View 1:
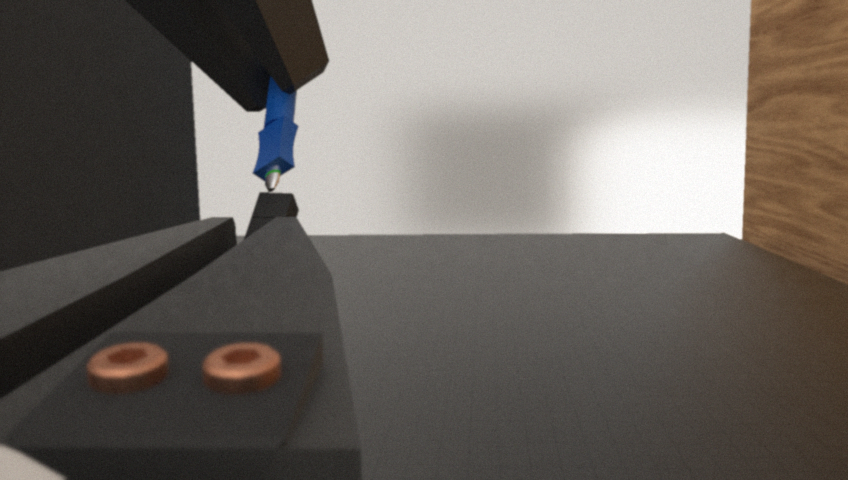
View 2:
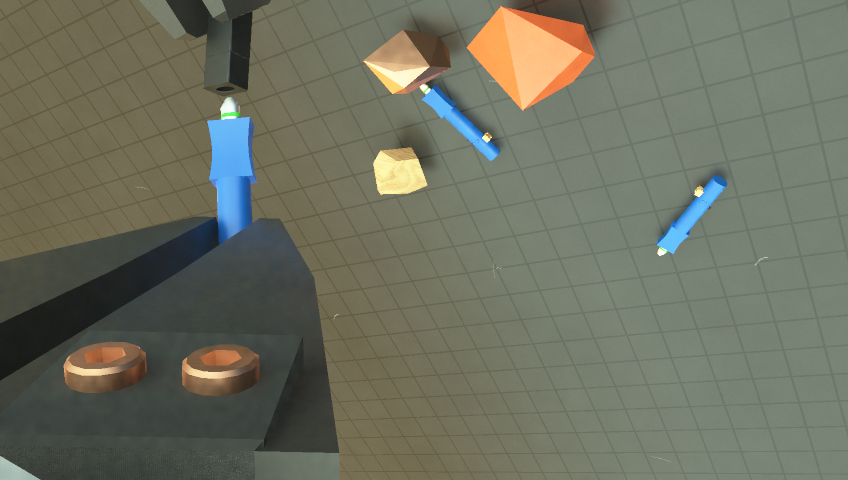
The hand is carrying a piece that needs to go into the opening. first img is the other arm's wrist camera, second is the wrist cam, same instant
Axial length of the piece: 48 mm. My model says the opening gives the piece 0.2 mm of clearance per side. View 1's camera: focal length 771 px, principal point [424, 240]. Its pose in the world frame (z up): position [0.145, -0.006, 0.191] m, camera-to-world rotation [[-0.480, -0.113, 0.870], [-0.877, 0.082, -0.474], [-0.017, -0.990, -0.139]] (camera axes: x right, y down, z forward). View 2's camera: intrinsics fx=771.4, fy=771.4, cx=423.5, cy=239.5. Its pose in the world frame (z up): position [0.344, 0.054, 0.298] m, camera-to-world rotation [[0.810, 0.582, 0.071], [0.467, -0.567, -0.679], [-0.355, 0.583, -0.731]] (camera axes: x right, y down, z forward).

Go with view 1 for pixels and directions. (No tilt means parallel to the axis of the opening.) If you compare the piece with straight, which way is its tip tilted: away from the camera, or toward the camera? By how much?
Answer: Toward the camera, 3 degrees
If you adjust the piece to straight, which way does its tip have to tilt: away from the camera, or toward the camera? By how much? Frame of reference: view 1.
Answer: Away from the camera, 3 degrees
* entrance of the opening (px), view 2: [225, 89]
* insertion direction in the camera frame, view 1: [-0.13, 0.79, -0.59]
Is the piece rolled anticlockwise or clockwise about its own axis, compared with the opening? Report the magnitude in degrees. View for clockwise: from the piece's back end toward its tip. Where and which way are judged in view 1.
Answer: 33 degrees clockwise
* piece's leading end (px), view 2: [230, 98]
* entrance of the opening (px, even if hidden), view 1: [279, 201]
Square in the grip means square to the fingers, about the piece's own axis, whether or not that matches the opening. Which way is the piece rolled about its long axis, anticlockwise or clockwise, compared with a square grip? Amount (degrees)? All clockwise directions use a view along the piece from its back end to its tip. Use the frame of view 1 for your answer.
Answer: 0 degrees
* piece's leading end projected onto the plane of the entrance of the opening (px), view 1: [268, 199]
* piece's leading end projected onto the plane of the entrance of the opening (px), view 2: [230, 86]
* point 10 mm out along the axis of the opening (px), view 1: [290, 166]
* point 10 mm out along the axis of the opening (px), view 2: [222, 135]
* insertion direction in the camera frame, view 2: [0.02, -0.99, 0.16]
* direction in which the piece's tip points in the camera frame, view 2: [-0.10, -0.96, 0.25]
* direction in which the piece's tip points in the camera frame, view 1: [0.03, 0.80, -0.60]
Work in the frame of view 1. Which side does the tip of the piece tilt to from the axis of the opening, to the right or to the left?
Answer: right
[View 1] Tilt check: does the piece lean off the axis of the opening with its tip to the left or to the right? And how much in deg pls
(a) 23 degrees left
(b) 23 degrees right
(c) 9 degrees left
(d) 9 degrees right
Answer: d
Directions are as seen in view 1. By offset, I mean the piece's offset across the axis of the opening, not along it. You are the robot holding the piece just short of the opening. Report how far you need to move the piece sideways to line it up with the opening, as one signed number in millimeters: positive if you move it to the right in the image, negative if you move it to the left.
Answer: +2.4 mm
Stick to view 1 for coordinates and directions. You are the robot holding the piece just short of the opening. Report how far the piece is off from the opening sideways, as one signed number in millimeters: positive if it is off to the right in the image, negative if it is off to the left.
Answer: -2.4 mm
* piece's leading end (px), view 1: [271, 189]
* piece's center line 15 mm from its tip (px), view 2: [232, 166]
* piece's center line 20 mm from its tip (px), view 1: [279, 123]
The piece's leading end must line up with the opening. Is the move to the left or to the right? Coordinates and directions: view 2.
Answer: left
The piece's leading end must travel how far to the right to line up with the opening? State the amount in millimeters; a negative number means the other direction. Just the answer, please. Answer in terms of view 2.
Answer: -1.0
